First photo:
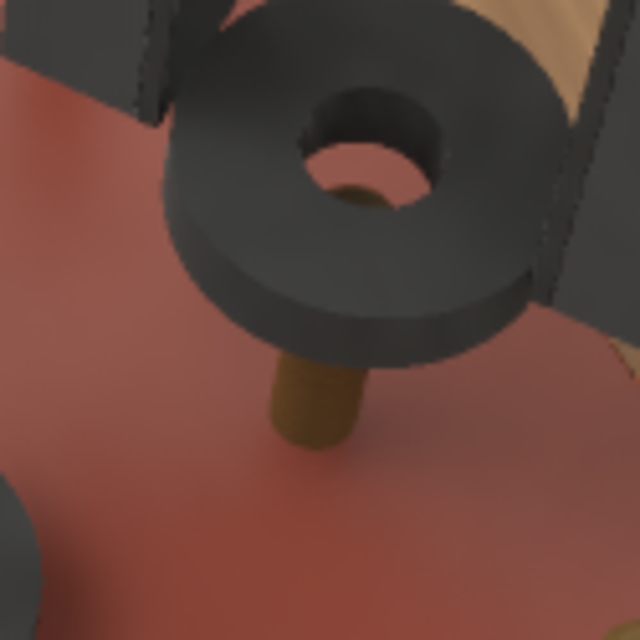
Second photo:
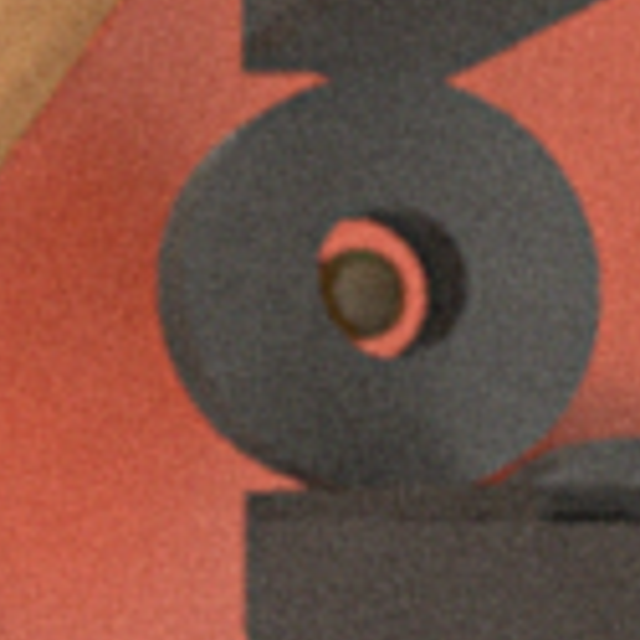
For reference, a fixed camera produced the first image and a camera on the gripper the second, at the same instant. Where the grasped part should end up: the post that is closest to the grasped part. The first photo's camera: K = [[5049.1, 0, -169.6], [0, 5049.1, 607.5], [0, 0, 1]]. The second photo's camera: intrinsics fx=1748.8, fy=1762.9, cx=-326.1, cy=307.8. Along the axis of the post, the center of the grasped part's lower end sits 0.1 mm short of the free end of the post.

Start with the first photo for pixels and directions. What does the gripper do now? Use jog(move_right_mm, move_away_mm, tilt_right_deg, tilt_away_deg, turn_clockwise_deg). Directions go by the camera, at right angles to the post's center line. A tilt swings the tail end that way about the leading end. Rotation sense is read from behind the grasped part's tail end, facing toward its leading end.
jog(-0.2, -1.2, 0, 0, 0)

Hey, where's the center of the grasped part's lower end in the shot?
(361, 202)

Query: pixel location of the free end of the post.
(355, 215)

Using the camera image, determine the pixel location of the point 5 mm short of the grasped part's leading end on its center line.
(369, 165)

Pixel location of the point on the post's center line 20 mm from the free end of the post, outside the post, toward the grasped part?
(388, 63)

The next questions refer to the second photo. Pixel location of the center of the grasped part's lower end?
(352, 292)

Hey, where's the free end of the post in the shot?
(367, 292)

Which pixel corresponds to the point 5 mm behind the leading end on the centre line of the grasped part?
(379, 284)

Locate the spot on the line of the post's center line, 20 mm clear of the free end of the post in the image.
(492, 255)

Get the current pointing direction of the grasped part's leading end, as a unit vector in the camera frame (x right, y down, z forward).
[-0.02, 0.11, 0.99]

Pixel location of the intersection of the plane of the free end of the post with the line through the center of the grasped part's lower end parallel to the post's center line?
(351, 292)

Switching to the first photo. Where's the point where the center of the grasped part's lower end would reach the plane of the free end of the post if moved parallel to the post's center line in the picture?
(361, 203)
